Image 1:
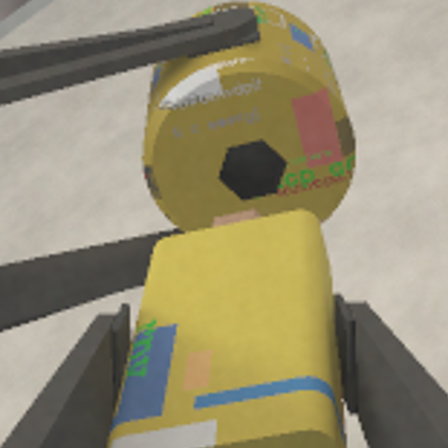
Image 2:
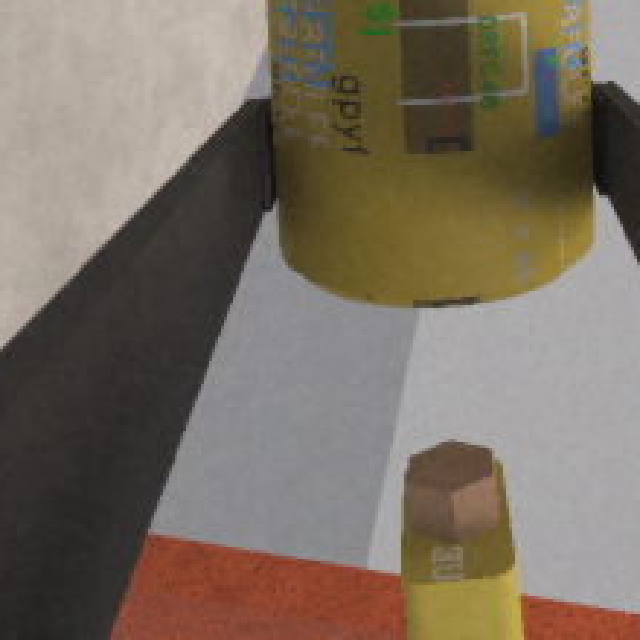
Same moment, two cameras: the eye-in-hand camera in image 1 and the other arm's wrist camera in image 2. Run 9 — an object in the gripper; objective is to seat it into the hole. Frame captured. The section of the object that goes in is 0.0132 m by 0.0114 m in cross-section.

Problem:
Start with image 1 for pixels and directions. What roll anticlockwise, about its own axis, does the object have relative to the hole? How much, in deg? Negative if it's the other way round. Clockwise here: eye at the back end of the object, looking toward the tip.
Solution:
0
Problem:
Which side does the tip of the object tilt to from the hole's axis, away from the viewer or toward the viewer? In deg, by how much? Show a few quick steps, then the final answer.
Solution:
If it were straight, the object would be seen about 31° from end-on
It's seen about 29° from end-on
Its back end leans 31 - 29 = 2° toward the viewer, so its tip points away from the viewer
So: 2° away
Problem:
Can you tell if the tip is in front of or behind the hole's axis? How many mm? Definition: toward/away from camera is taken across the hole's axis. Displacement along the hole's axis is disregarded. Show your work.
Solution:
Image 1: tip at (243, 242), hole at (252, 170)
Image 2: tip at (450, 464), hole at (426, 245)
Let g be the gap along the axis, d the offset away from image 1's camera, and s the offset to the right in image 1
s ≈ -2.7 mm
In image 1 it looks 11.4 mm out along the axis: 0.45 g + 0.89 d + 0.01 s = 11.4
In image 2 it looks 27.5 mm out along the axis: 0.93 g + 0.06 d - 0.36 s = 27.5
Solving: g = 28.6 mm, d = -1.6 mm
So: 1.6 mm in front
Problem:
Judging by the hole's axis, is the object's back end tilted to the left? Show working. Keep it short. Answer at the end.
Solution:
Tip at (243, 242)
30 mm back along its center line: (236, 348)
If it were straight, that would be at (251, 355)
The difference has a component of 14.8 px to the left
At about 7.4 px/mm, that's 14.8 / 7.4 = 2.0 mm
Its back end leans asin(2.0 / 30) = 4° that way, so its tip points to the right
So: yes
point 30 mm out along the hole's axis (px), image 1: (260, 253)
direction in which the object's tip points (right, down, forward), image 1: [0.04, -0.41, 0.91]
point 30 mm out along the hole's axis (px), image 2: (436, 465)
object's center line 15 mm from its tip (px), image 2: (461, 577)
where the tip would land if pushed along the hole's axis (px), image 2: (441, 251)
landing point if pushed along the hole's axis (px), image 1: (238, 164)
